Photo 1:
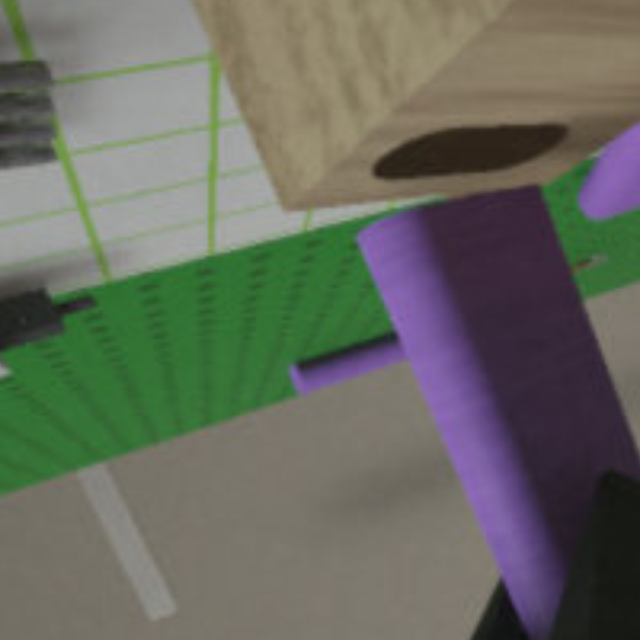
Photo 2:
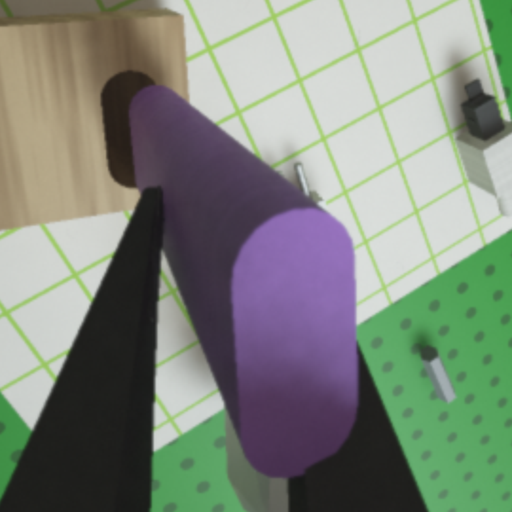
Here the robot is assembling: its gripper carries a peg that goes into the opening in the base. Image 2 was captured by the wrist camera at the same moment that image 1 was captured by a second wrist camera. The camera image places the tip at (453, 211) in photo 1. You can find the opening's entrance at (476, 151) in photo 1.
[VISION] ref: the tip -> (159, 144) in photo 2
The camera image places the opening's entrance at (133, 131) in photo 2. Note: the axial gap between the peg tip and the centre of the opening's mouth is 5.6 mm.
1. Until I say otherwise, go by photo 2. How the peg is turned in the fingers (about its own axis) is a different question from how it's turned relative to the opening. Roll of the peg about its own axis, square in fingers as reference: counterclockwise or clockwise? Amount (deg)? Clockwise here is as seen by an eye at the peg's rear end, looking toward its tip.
3 degrees counterclockwise
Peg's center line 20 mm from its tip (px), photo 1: (507, 346)
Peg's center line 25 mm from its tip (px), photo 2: (179, 174)
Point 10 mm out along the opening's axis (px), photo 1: (504, 222)
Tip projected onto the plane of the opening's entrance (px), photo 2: (156, 138)
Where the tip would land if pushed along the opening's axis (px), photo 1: (437, 171)
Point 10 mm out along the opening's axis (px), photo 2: (136, 142)
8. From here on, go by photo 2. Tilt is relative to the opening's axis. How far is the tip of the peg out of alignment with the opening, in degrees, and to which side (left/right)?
4 degrees, left
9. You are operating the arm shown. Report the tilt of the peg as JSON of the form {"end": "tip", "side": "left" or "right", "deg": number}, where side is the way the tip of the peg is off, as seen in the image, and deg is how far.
{"end": "tip", "side": "left", "deg": 4}
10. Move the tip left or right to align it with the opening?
Left
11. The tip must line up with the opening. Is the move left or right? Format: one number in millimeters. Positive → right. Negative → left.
-5
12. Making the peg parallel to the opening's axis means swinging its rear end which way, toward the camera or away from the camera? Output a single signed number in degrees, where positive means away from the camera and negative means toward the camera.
2
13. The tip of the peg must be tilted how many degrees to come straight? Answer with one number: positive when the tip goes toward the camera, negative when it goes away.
+2°
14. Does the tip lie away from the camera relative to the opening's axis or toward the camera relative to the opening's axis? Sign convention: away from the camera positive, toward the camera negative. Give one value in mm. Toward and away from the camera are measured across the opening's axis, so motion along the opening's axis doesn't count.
4
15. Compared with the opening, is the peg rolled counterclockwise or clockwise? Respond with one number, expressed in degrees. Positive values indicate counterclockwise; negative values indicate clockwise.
0
